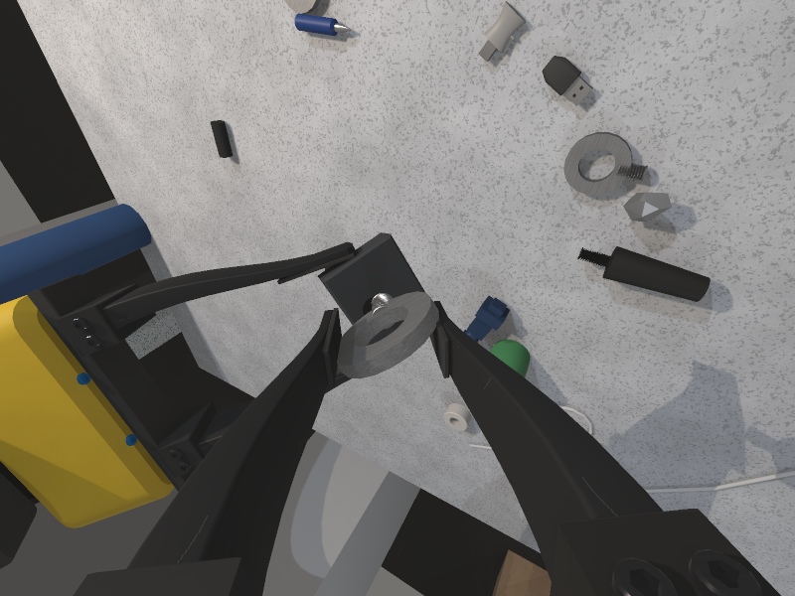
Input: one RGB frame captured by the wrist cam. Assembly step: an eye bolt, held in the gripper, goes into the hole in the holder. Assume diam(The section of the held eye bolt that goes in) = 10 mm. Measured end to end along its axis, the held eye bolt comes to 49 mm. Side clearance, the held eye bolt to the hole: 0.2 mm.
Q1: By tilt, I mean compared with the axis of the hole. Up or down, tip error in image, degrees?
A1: Up 7°
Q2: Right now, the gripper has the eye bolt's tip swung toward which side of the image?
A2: Right
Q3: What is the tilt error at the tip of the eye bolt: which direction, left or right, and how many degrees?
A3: Right, 14°
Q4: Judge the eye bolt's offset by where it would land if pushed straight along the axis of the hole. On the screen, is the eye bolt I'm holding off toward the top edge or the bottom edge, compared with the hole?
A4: top
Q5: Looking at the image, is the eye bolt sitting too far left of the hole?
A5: No
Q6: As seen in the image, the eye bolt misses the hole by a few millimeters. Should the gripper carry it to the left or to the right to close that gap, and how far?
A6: To the left, 3 mm
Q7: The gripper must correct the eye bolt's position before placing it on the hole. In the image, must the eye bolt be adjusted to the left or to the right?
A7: To the left
